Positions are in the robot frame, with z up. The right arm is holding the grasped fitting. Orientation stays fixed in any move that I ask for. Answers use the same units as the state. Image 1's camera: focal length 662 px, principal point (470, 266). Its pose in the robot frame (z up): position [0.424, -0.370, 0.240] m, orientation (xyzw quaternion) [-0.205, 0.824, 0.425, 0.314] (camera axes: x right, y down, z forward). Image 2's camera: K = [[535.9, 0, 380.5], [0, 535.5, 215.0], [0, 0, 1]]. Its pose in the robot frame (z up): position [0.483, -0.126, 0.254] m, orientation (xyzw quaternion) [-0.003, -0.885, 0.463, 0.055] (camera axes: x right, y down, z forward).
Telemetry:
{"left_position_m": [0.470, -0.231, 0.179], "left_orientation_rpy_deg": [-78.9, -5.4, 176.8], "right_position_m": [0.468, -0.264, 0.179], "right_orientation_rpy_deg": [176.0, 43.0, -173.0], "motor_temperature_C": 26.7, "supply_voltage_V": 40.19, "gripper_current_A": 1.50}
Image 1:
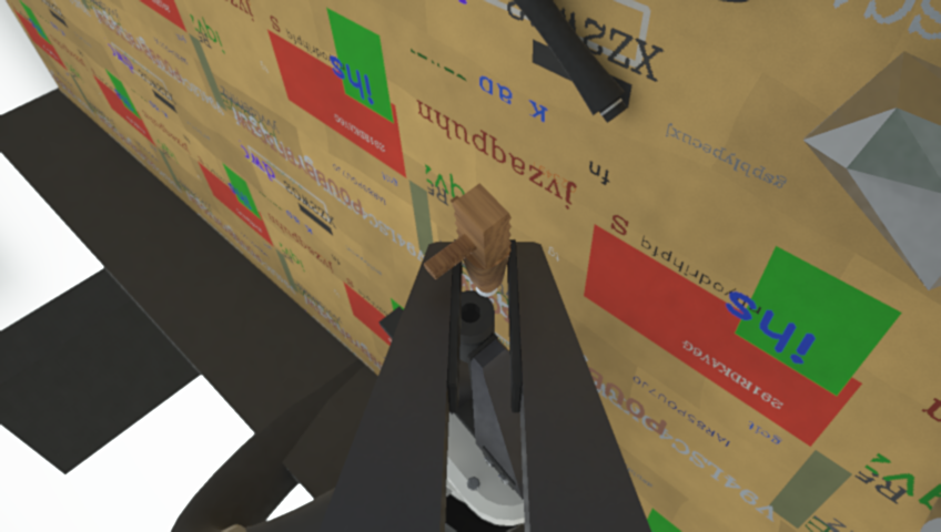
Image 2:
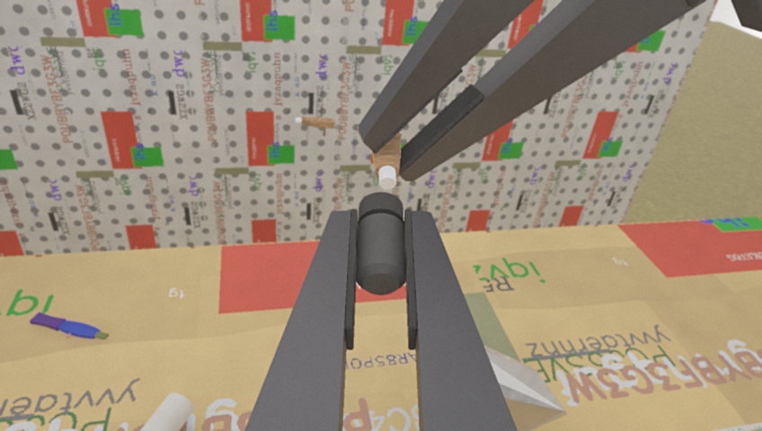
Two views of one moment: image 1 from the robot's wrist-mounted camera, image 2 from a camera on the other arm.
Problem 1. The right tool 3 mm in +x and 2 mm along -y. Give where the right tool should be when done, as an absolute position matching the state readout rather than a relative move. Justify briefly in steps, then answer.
Now at [0.468, -0.264, 0.179]
Move by [0.003, -0.002, 0.000]
x: 0.468 + 0.003 = 0.471
y: -0.264 - 0.002 = -0.266
z: 0.179 + 0.000 = 0.179
Answer: [0.471, -0.266, 0.179]
